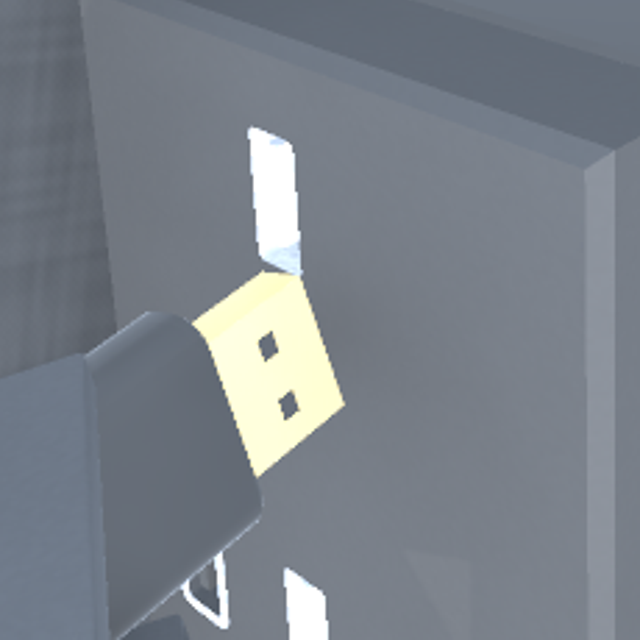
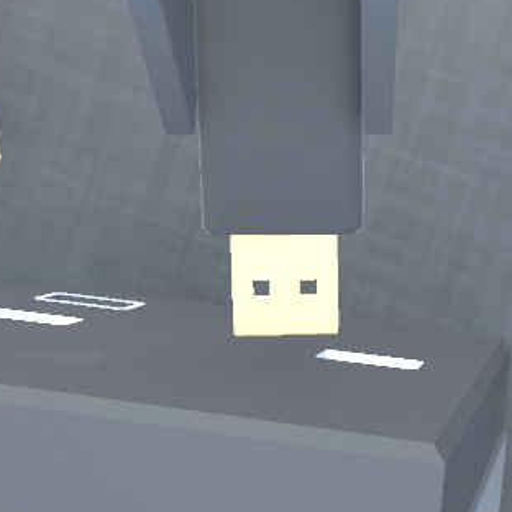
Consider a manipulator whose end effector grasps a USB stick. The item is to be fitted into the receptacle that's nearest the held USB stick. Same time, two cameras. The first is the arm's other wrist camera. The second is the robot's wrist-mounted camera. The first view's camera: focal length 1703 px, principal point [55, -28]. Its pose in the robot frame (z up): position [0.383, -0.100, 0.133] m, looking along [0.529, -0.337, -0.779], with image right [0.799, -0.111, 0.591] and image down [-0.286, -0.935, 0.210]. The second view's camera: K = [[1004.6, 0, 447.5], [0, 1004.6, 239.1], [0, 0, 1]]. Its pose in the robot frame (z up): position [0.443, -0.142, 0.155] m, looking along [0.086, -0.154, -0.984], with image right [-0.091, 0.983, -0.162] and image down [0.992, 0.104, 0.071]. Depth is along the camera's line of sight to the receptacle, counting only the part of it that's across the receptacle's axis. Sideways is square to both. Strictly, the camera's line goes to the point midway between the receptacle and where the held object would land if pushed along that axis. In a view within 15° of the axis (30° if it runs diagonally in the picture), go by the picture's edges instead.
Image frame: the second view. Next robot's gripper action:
Swing the USB stick's rear end 6 deg right and 4 deg away from the camera, pivoting on its leading end. Twist it 15 deg clockwise, as seen from its rear end. Shift the USB stick 10.2 mm right and 3.9 mm away from the camera. Then guide it straight in.
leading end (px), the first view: [304, 337]
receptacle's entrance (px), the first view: [275, 202]
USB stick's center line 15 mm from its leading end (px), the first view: [179, 433]
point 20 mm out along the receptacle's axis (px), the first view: [88, 293]
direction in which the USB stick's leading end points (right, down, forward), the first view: [0.73, -0.37, 0.58]
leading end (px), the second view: [287, 330]
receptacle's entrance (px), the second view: [370, 359]
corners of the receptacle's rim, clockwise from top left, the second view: [314, 357], [326, 349], [424, 361], [416, 370]
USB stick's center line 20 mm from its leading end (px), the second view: [283, 161]
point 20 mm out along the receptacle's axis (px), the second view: [384, 197]
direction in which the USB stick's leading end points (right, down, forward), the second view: [0.00, 0.98, 0.17]
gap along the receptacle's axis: 3.6 mm
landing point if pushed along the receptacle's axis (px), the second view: [285, 360]
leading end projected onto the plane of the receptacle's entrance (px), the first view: [335, 320]
